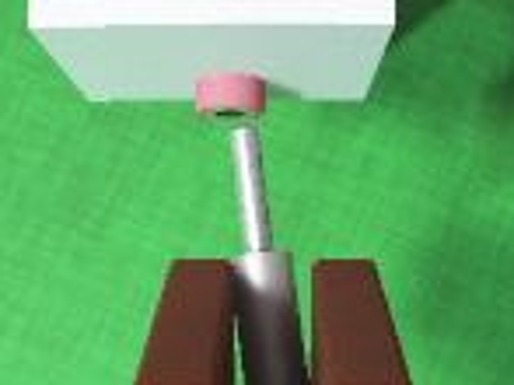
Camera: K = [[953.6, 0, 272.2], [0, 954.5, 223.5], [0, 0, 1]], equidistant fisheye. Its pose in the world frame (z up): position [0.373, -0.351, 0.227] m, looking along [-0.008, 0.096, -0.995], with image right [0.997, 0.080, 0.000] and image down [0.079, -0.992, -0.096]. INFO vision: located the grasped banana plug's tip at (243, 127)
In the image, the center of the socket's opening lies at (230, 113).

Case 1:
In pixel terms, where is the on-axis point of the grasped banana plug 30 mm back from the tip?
(271, 344)
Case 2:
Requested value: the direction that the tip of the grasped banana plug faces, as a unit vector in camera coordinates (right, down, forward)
[-0.13, -0.98, 0.15]
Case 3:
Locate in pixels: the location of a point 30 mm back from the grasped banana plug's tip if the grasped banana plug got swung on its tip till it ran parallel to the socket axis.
(242, 346)
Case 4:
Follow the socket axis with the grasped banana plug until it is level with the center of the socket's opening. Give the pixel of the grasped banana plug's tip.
(243, 115)
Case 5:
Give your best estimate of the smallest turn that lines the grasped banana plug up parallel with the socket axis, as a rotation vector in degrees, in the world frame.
[3, 0, -7]
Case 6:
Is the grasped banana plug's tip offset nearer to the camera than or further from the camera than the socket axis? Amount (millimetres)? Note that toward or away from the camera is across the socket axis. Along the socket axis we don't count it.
Unclear from this view: somewhere between 2.0 mm nearer and 8.0 mm further. A closer look or another angle would help.
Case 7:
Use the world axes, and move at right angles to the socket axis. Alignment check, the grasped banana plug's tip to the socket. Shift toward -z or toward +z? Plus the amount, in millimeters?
Unclear from this view: probably between 1.0 mm -z and 9.0 mm +z. I'd look again from closer, or from another side.
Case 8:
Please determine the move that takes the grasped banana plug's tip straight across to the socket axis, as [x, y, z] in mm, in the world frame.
[-1.7, -0.1, 1.4]
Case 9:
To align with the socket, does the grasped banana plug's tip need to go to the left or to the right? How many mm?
left, 1.8 mm
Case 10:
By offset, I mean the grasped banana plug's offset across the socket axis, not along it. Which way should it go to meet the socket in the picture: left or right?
Left
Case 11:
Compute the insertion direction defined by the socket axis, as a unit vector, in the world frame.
[-0.08, 1.00, 0.00]
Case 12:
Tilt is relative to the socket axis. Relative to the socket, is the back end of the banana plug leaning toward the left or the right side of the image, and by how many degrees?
Toward the right side, 7 degrees
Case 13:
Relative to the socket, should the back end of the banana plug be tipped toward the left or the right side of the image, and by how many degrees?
Toward the left side, 7 degrees
